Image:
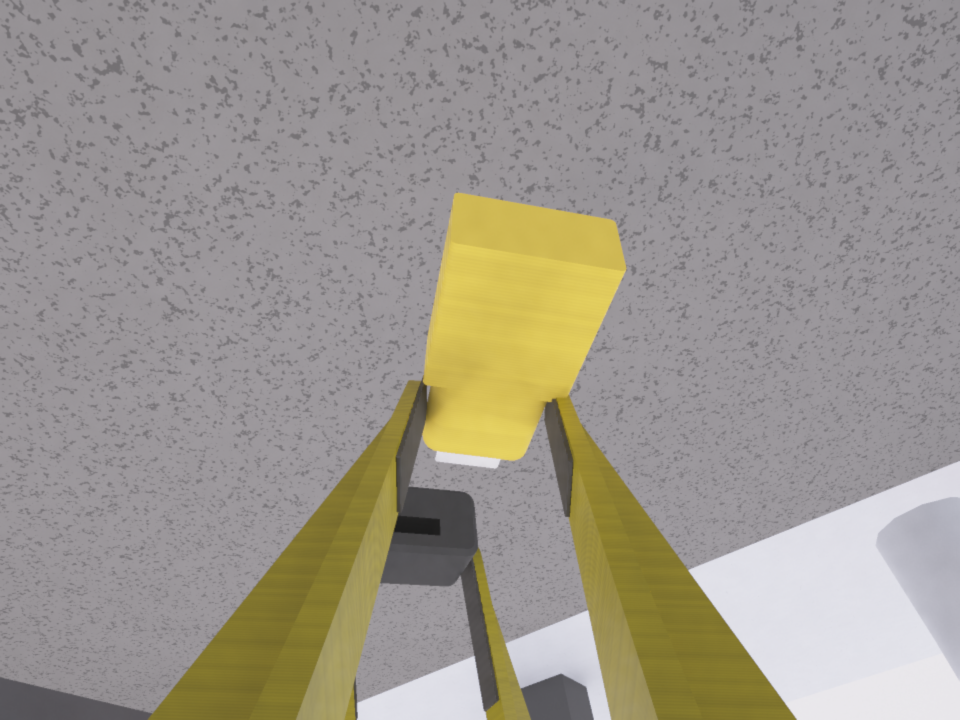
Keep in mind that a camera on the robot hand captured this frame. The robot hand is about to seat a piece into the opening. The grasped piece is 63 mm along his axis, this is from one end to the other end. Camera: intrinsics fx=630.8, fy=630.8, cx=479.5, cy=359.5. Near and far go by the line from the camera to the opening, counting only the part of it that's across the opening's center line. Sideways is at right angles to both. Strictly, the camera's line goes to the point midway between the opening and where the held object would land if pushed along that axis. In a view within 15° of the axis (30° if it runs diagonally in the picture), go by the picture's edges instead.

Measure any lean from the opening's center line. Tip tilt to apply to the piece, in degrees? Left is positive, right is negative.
+6°

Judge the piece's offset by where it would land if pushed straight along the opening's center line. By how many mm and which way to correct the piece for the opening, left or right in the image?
5.2 mm left

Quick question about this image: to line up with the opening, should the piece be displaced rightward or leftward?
It should be displaced leftward.

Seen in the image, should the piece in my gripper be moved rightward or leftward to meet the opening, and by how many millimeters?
Leftward, 5.2 mm

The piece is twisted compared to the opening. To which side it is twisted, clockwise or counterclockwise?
Clockwise

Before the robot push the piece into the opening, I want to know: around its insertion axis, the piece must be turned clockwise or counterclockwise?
Counterclockwise

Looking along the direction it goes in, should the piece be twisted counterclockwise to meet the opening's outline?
Yes.

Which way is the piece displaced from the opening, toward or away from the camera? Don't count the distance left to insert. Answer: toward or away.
away

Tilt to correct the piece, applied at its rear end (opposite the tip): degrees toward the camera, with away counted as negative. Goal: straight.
-4°

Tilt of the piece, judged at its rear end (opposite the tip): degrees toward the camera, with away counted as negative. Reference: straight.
4°

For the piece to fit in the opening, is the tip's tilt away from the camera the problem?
Yes
